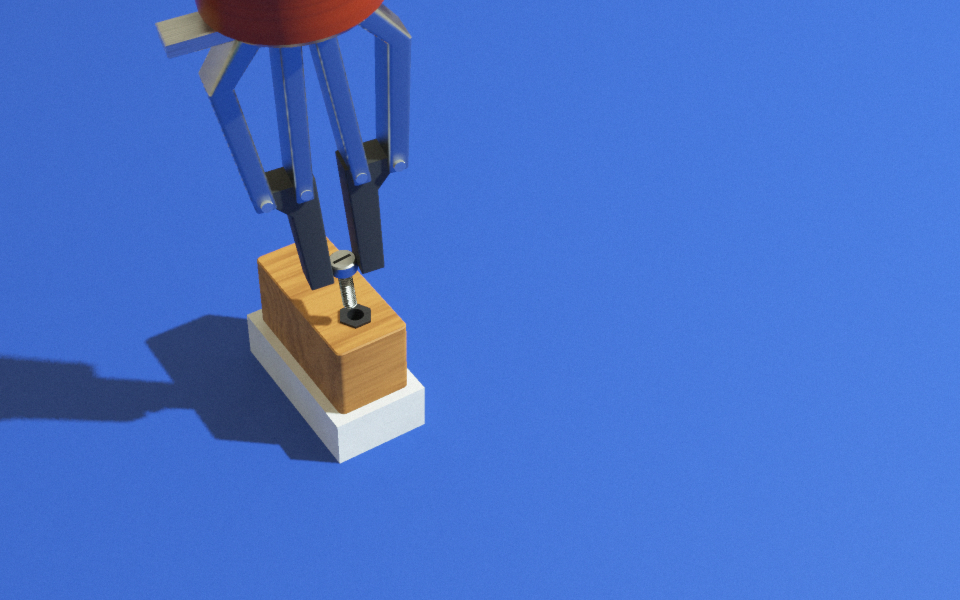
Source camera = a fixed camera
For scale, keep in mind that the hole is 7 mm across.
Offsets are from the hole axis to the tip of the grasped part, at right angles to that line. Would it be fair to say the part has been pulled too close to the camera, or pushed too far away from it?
pulled
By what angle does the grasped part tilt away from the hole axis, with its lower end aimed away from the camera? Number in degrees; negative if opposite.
2
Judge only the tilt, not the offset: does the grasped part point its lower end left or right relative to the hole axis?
right
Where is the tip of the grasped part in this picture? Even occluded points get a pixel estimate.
(349, 303)
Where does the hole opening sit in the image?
(355, 314)
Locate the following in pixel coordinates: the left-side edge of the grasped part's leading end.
(342, 304)
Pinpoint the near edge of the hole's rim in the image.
(355, 320)
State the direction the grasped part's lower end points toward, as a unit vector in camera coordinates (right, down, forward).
[0.07, 0.70, 0.71]
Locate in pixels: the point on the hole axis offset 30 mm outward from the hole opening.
(352, 258)
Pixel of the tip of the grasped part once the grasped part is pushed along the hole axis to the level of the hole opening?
(350, 321)
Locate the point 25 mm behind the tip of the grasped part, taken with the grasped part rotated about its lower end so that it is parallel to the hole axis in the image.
(347, 256)
